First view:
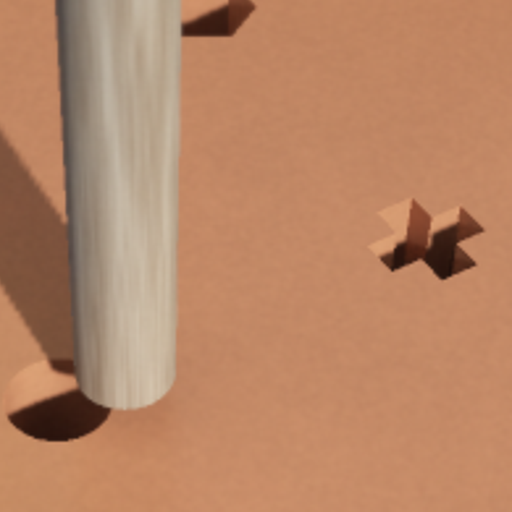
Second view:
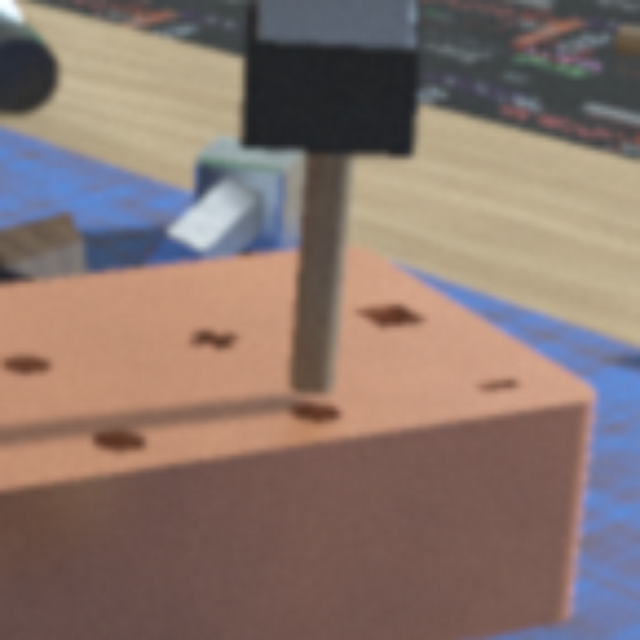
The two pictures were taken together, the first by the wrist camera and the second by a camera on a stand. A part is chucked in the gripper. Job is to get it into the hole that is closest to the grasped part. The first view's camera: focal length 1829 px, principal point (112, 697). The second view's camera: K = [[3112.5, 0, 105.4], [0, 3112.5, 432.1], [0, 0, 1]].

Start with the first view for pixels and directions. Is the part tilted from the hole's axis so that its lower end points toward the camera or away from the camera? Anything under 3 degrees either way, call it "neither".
neither

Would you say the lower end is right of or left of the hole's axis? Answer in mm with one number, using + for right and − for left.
5

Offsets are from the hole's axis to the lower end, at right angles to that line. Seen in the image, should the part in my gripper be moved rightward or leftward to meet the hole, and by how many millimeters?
Leftward, 5 mm

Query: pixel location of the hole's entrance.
(58, 399)

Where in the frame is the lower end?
(125, 371)

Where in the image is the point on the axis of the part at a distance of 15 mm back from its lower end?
(122, 201)

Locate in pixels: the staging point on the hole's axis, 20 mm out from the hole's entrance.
(42, 171)

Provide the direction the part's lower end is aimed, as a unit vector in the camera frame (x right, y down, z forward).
[0.02, 0.54, 0.84]

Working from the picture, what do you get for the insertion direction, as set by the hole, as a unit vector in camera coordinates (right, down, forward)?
[0.02, 0.54, 0.84]

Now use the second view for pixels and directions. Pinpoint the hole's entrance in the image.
(314, 412)

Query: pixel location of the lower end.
(312, 386)

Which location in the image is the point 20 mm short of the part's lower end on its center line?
(322, 254)

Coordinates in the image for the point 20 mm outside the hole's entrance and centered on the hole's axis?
(325, 279)

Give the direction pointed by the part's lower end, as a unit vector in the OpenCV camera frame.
[-0.05, 0.92, 0.38]

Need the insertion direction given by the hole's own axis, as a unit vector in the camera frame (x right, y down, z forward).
[-0.05, 0.92, 0.38]

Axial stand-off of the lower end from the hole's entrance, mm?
2 mm

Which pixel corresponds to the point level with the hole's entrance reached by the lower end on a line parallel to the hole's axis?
(310, 400)

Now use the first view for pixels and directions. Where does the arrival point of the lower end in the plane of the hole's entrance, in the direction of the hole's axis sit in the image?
(125, 392)

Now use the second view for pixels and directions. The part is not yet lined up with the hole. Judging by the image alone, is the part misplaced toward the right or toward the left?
Toward the left

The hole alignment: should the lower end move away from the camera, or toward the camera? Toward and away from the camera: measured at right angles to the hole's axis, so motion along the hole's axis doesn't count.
toward
